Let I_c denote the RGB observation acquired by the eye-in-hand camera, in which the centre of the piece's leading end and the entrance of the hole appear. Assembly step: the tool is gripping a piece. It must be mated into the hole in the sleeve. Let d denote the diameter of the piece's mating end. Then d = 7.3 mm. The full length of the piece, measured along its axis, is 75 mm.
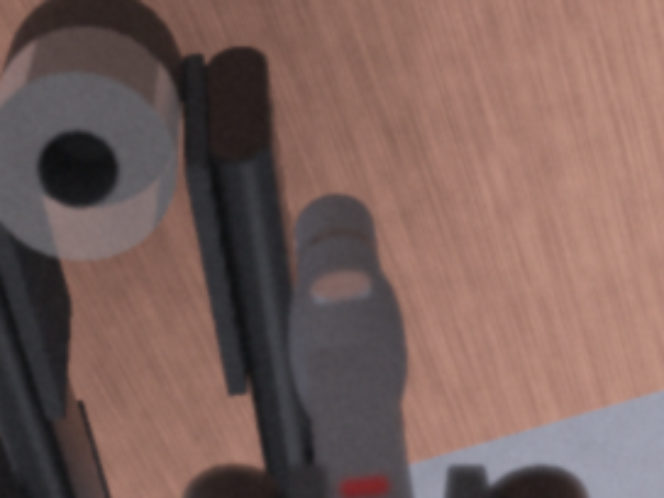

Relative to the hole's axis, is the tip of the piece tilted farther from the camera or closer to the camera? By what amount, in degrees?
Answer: 0.0°
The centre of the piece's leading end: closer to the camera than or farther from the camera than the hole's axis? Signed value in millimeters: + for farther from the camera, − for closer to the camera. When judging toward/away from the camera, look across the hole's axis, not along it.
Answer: -1.0
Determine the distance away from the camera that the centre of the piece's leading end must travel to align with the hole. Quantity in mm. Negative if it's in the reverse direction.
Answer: +1.0
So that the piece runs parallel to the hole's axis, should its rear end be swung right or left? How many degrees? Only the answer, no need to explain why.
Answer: Left, 0.7°
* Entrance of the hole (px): (78,169)
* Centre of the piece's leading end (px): (334,229)
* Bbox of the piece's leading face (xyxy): [294, 191, 374, 265]
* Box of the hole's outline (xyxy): [39, 132, 116, 206]
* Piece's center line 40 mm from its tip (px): (362,474)
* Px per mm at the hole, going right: 10.1
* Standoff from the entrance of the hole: 13.1 mm
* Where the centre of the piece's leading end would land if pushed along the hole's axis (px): (328,168)
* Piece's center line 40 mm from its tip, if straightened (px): (356,474)
